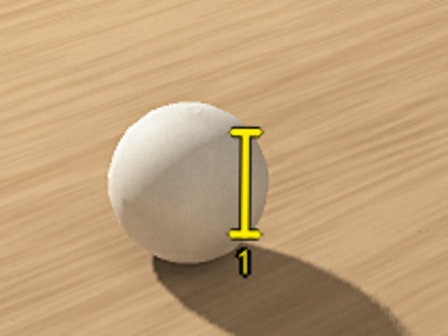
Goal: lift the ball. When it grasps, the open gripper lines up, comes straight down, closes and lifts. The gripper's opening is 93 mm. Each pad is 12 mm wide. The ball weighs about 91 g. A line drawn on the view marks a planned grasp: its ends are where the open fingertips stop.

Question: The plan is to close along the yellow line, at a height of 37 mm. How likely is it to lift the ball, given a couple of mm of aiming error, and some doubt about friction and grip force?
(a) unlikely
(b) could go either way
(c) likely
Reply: a
